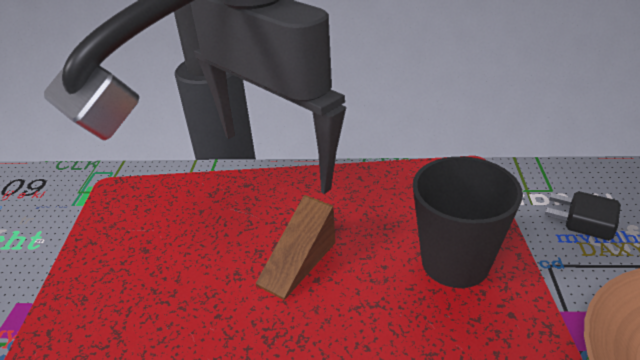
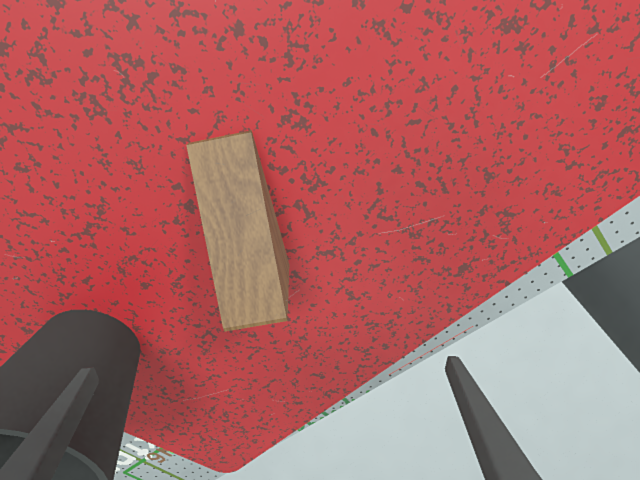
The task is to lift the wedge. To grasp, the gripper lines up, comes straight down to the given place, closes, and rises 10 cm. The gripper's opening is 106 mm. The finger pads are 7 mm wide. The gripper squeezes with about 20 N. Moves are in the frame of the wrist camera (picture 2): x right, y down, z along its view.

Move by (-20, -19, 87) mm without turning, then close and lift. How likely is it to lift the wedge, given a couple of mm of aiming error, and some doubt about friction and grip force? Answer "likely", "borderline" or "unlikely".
borderline

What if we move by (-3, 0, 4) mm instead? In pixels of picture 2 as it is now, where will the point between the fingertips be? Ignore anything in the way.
(265, 364)
